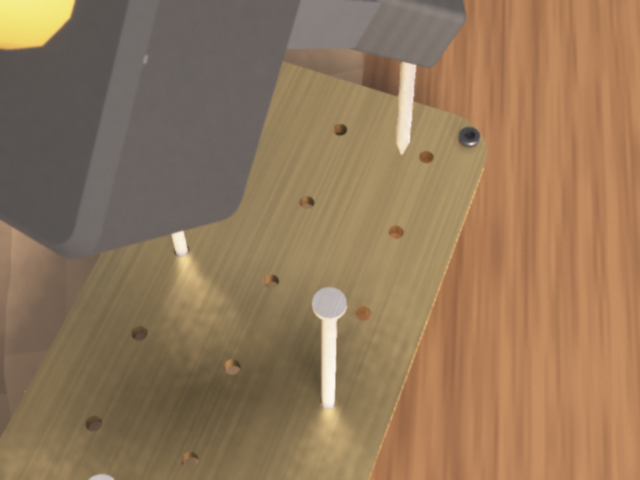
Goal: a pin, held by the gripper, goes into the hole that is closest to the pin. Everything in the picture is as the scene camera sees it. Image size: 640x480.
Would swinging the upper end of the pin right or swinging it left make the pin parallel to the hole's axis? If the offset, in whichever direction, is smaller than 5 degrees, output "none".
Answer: none
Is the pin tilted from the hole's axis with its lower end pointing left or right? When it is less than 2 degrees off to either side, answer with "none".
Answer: none
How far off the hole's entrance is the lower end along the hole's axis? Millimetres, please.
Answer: 36 mm
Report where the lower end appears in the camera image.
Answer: (401, 153)
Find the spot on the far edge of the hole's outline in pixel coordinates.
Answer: (396, 225)
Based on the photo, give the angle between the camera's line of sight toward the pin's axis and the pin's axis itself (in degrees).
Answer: 38
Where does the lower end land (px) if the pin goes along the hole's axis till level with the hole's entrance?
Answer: (391, 242)
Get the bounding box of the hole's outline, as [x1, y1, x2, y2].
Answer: [388, 225, 403, 238]
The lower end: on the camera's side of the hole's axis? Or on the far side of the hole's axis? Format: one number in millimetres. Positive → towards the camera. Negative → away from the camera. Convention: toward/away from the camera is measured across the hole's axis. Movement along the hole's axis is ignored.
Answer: 3
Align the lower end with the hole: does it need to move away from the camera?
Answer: Yes
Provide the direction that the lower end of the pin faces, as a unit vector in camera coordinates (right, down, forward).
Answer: [0.01, 0.55, 0.83]
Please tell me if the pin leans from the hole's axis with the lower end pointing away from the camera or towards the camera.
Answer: Towards
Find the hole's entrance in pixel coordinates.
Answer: (396, 232)
